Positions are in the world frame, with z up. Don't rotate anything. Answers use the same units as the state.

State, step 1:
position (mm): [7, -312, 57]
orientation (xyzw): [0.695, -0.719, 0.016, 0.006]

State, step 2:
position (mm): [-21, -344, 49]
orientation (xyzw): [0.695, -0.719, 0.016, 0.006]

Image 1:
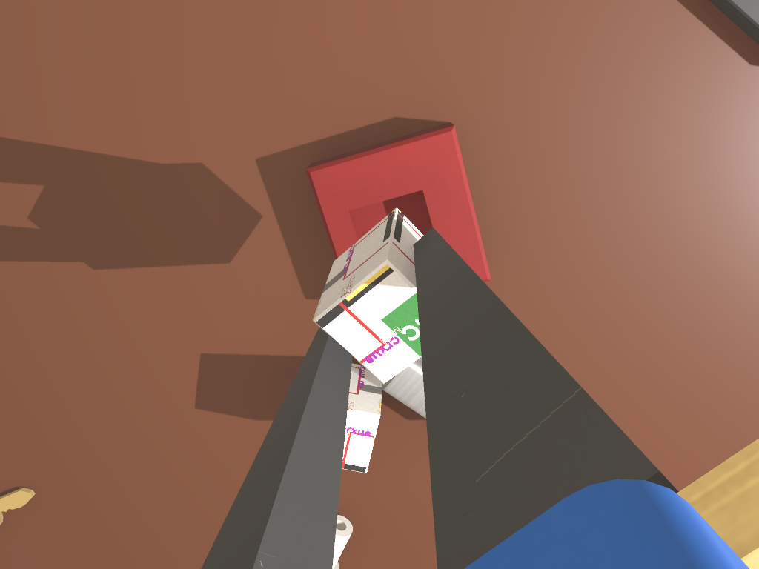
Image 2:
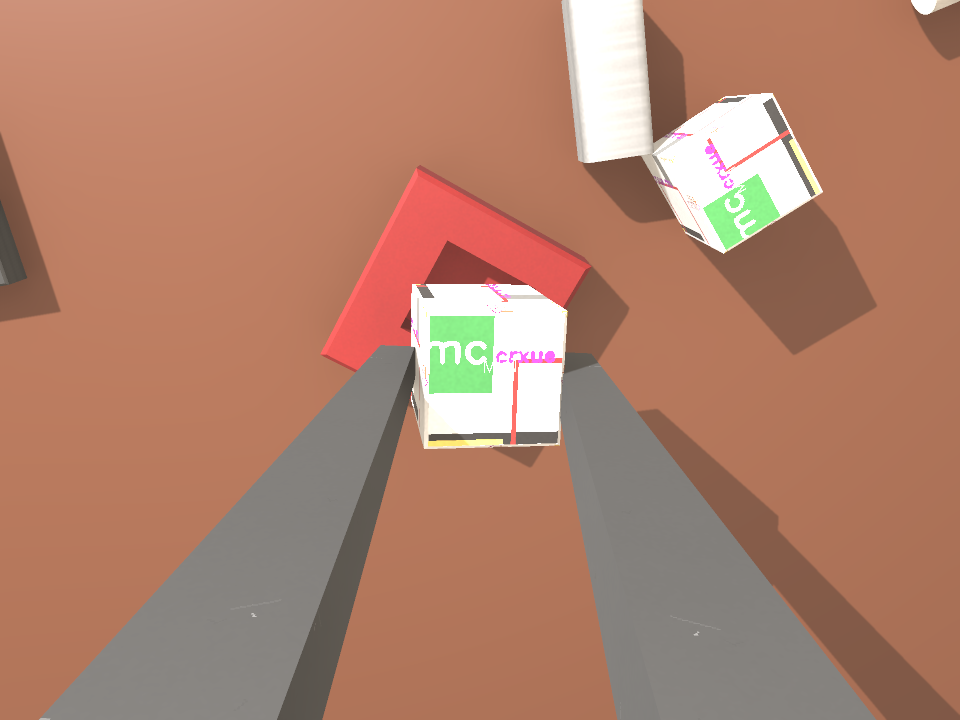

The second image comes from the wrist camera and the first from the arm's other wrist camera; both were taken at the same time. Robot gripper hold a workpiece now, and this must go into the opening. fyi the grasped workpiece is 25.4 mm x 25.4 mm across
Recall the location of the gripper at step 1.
[7, -312, 57]
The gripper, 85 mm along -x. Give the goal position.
[-106, -344, 49]
